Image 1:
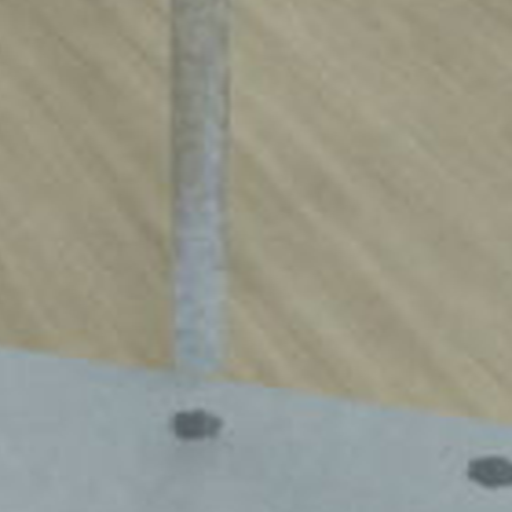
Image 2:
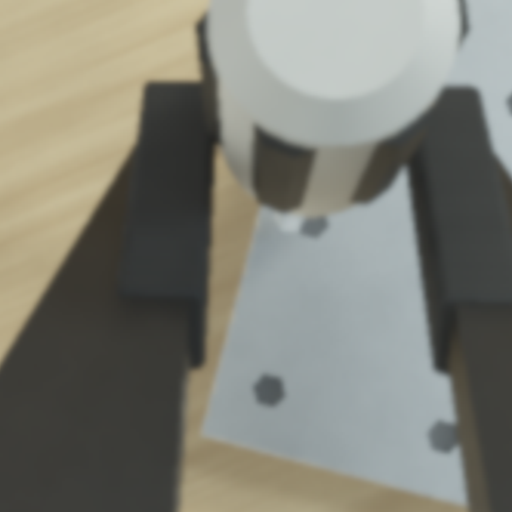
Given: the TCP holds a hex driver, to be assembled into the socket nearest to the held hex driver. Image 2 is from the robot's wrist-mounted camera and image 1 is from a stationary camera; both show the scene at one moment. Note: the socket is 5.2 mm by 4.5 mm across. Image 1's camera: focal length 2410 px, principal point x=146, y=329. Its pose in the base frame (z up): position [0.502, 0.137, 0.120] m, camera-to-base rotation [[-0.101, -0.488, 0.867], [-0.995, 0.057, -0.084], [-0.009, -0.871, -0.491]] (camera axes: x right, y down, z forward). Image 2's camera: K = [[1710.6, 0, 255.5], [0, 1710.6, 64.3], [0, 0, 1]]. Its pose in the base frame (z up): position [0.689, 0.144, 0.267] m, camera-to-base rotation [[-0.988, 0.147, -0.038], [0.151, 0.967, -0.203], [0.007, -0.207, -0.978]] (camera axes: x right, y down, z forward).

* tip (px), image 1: x=199, y=364
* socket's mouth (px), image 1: x=194, y=424
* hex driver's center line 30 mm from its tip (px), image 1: x=200, y=35
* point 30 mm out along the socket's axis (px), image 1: x=194, y=98
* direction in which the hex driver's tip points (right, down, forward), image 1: [0.01, 0.87, 0.49]
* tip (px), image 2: x=290, y=217
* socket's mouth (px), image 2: x=312, y=222
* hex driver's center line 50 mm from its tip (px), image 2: x=301, y=166
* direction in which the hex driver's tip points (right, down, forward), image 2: [-0.01, 0.21, 0.98]
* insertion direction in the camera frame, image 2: [-0.01, 0.21, 0.98]
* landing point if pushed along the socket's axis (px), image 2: x=289, y=220
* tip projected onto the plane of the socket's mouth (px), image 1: x=199, y=403
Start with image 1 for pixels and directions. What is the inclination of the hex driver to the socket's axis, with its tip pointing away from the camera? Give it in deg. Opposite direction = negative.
0
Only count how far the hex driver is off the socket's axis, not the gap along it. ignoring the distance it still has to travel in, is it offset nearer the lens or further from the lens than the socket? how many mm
further from the lens, 3.4 mm
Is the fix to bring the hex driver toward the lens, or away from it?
Toward the lens, 3.4 mm.
